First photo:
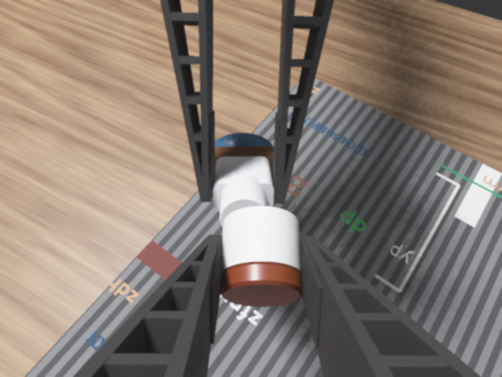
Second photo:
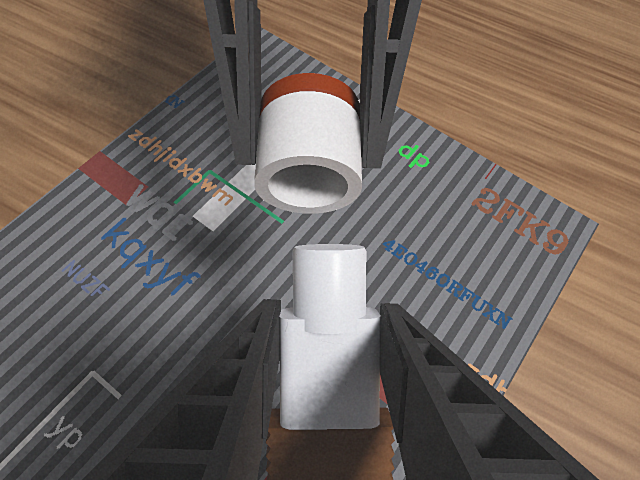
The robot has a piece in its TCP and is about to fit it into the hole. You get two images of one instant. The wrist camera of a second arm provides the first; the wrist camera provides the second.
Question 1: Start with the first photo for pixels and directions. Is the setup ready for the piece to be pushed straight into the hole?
Not yet. Swing the piece's rear end 2 degrees right and 31 degrees closer to the camera, pivoting on its tip. Move the piece 6 mm right and 14 mm closer to the camera. Then slide it straight in.
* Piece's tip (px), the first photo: [244, 219]
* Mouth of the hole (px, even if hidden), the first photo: [260, 224]
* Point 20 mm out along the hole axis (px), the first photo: [260, 175]
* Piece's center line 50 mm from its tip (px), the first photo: [242, 165]
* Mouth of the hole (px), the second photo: [308, 187]
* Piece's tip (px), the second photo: [329, 247]
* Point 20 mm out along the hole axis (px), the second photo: [306, 264]
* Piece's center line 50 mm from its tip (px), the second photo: [329, 435]
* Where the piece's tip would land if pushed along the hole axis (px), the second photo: [329, 216]
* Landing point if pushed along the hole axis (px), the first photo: [243, 241]
